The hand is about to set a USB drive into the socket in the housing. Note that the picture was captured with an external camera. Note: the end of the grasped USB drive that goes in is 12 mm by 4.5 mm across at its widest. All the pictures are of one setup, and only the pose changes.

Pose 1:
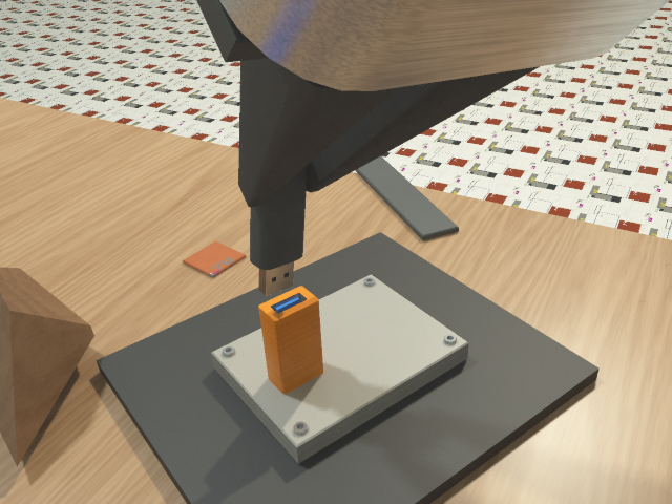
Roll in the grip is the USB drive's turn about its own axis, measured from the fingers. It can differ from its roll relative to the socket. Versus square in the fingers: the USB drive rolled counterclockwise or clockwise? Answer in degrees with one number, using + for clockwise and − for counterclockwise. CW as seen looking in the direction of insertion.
-3

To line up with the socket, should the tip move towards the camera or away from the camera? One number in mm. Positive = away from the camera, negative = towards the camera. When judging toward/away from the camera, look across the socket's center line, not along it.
1.2

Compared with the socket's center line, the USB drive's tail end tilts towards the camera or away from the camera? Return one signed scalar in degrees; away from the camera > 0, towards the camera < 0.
4

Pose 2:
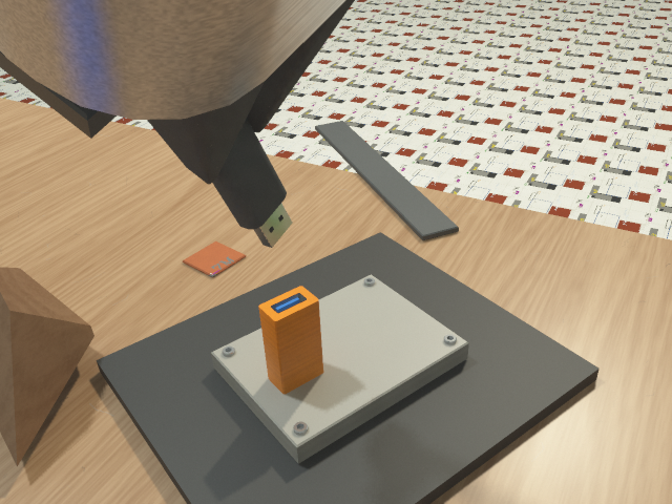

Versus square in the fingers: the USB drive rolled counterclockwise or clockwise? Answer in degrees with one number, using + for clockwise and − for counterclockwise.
-2

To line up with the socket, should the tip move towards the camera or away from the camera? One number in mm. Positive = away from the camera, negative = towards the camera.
1.7

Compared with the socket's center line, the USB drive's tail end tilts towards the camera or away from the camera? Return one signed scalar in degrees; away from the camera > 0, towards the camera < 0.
-10

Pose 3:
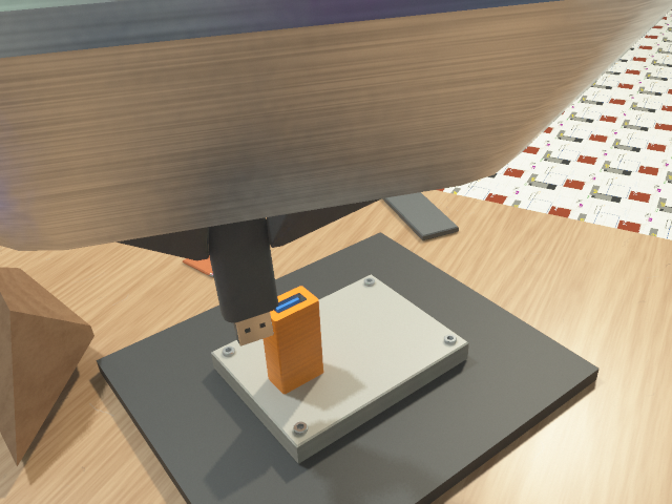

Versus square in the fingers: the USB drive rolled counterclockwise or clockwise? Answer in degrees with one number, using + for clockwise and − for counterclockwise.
-9

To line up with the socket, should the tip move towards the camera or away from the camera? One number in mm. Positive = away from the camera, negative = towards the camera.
17.1

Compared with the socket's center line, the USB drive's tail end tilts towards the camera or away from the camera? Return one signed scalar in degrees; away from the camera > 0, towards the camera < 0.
2

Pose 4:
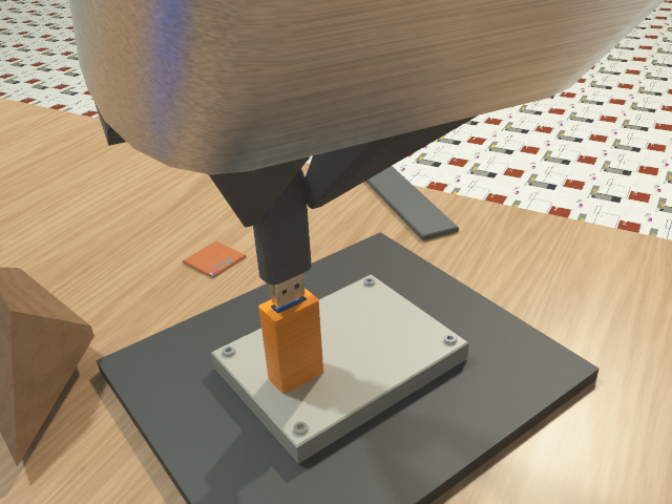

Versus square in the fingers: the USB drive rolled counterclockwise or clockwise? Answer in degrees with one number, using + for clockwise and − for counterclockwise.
-11

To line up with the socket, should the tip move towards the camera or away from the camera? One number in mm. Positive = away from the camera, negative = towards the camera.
0.0

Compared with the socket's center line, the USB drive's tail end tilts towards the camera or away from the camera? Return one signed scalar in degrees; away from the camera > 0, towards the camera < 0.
0

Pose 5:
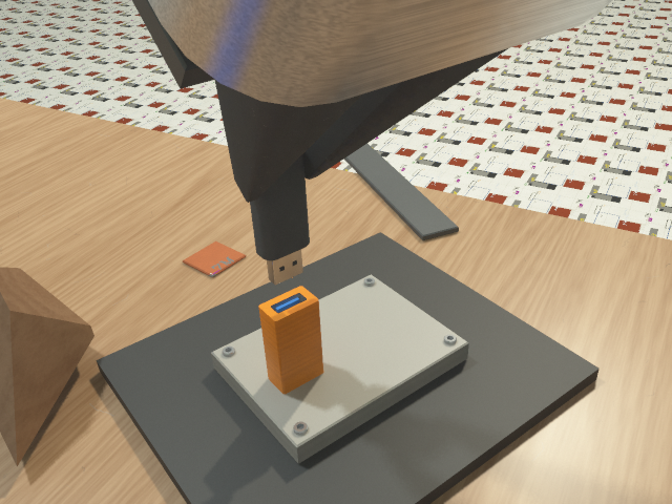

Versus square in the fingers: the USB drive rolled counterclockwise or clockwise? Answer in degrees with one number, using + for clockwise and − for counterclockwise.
0

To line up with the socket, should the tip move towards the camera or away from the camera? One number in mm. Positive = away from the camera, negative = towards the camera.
0.0

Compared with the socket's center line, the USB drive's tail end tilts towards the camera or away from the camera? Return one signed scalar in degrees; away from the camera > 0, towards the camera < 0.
0

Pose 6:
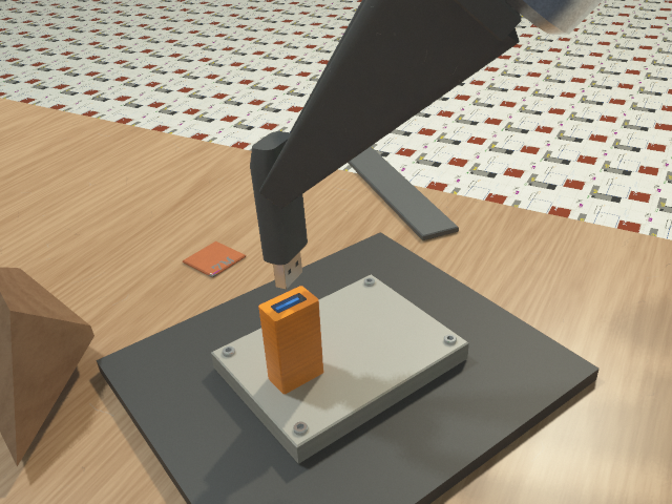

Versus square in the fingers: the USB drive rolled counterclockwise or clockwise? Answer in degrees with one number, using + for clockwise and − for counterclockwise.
19

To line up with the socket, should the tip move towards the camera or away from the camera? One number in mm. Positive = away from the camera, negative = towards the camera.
-2.7

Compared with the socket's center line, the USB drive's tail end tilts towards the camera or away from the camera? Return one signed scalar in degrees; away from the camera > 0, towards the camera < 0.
2

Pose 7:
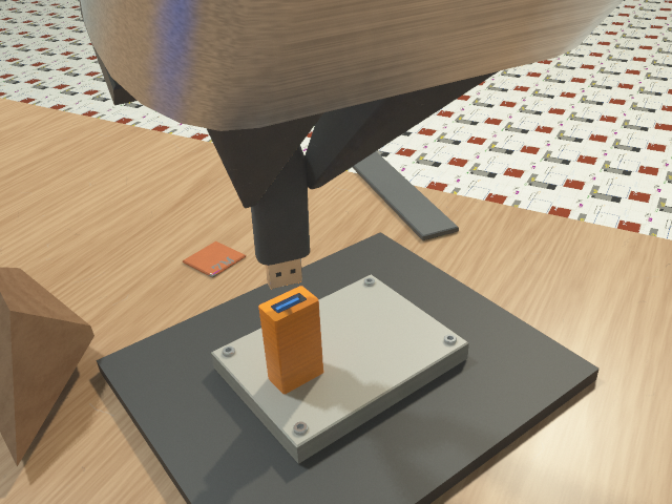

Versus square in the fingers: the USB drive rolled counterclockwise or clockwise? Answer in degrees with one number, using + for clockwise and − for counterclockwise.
7

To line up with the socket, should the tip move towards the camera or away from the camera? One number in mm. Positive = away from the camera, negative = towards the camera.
-1.4

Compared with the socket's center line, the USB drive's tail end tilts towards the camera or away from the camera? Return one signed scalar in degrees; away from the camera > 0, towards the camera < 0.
0

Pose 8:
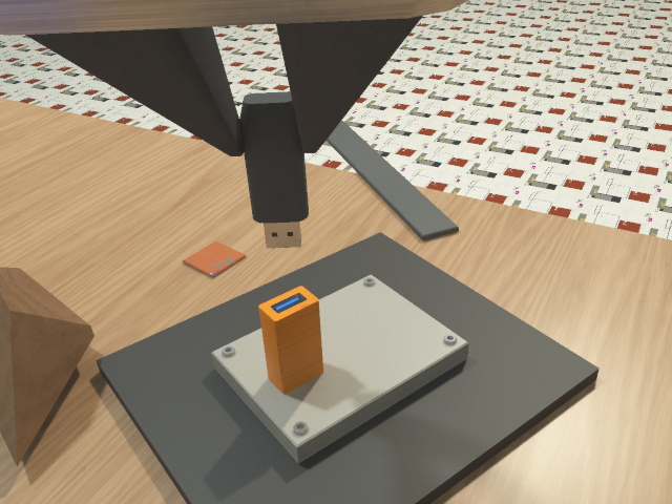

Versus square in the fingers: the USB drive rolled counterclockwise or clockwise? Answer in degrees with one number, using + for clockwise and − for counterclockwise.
0

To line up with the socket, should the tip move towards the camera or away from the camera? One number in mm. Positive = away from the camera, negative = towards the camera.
-2.2

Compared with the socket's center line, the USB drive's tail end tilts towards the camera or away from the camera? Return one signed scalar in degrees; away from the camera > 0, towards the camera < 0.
-2
